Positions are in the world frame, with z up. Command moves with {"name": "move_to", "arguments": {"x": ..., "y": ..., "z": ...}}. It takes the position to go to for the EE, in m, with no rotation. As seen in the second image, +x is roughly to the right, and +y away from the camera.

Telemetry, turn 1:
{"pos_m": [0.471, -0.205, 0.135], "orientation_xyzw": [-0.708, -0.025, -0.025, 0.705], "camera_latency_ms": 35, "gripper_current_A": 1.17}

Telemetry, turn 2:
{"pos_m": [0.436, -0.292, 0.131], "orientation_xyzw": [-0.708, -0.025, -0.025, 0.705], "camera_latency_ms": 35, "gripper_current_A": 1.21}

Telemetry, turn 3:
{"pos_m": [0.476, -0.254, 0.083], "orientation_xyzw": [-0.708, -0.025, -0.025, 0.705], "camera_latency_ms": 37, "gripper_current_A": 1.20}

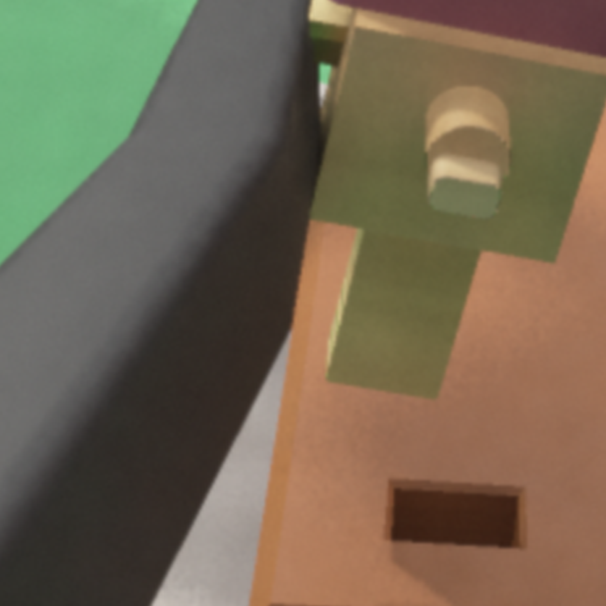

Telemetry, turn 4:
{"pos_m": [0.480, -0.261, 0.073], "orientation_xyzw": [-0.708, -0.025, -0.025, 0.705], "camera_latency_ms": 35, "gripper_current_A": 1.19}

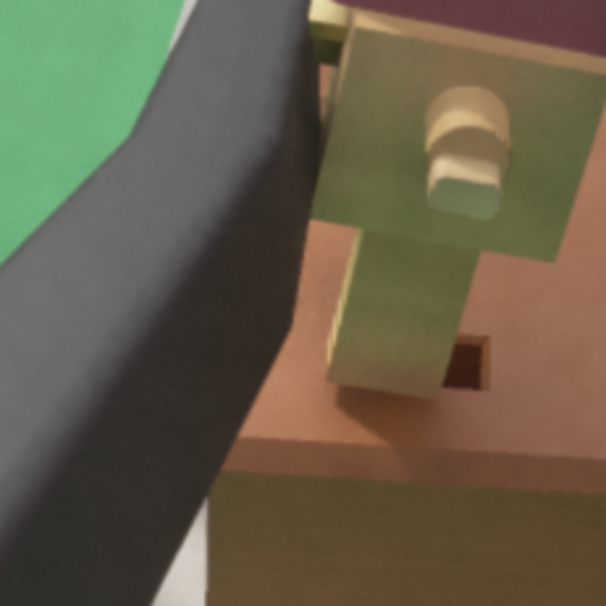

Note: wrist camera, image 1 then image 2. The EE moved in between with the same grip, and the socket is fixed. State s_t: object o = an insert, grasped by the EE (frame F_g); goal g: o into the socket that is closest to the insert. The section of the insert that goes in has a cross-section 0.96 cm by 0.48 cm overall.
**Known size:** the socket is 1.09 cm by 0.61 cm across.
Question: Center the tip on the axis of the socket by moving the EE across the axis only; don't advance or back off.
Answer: {"name": "move_to", "arguments": {"x": 0.483, "y": -0.258, "z": 0.073}}

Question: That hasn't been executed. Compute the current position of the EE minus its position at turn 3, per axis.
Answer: [0.004, -0.007, -0.010]
